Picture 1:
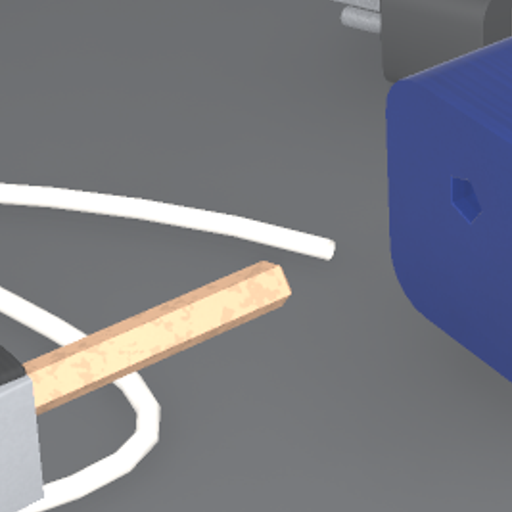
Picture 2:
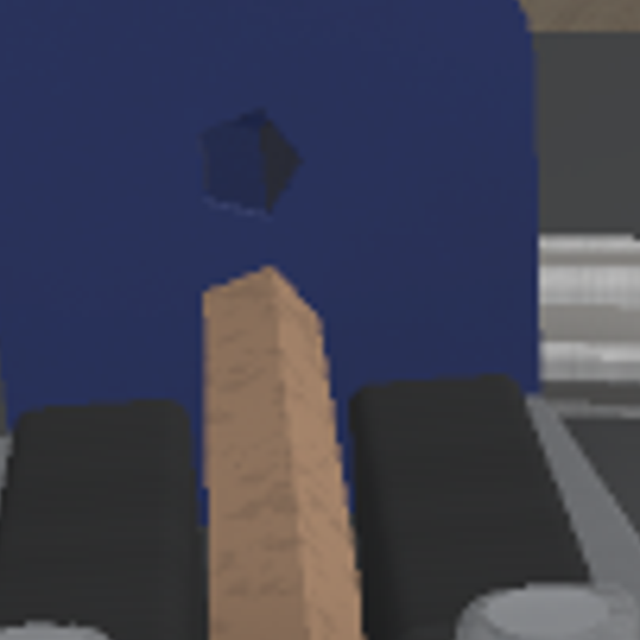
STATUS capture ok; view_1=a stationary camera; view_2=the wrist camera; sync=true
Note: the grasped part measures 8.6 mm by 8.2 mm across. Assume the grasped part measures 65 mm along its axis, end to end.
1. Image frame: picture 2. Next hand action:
It's lined up and straight, so guide it straight in.
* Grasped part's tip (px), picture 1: [278, 281]
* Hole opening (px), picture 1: [464, 199]
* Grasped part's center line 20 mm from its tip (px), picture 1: [178, 325]
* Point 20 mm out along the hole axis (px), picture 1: [375, 238]
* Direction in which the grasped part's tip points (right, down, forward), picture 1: [0.73, -0.34, 0.59]
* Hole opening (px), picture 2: [246, 165]
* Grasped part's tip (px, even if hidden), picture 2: [257, 321]
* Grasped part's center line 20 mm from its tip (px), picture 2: [265, 423]
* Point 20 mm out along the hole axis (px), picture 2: [251, 233]
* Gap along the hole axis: 41 mm
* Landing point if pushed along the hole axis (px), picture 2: [245, 167]
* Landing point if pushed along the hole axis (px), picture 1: [464, 200]
